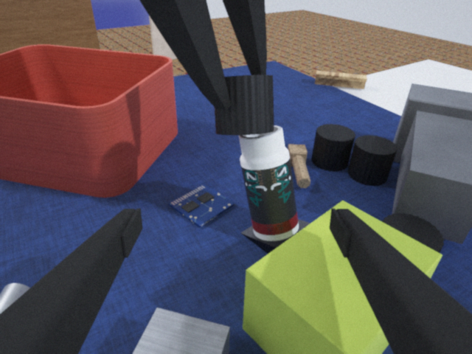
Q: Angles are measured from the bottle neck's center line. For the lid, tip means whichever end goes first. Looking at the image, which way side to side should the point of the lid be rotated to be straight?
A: Right
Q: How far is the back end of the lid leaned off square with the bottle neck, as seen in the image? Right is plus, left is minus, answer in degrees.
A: 8°
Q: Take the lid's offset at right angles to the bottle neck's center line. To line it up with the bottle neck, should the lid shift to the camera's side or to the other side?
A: the other side
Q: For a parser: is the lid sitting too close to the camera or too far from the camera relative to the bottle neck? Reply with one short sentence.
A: It is too close to the camera.
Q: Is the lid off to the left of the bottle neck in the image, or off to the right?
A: It's off to the left.
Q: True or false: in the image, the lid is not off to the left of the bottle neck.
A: False
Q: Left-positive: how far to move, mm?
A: -8 mm
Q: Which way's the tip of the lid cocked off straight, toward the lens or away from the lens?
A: Toward
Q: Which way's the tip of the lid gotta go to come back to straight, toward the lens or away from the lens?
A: Away
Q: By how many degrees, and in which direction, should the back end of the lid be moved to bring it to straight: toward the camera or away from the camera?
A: 8°, toward the camera
